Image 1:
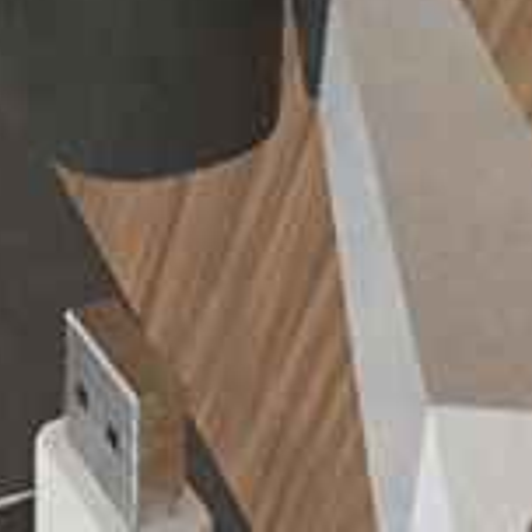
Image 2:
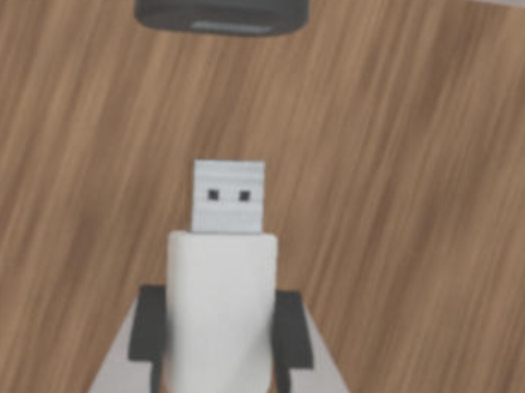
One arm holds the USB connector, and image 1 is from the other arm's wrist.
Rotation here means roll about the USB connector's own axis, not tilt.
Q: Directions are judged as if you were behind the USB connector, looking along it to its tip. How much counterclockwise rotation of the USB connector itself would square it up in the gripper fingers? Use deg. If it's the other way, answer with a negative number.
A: 17
